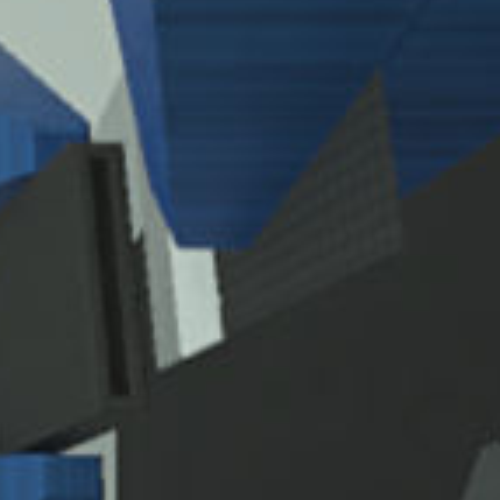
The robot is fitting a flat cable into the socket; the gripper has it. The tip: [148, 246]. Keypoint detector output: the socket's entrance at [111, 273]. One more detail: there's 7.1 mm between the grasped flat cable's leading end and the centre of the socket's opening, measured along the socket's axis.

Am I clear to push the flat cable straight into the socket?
Yes. It's lined up and straight, so push it straight in.
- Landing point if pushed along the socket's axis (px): [111, 272]
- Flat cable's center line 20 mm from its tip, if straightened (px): [283, 150]
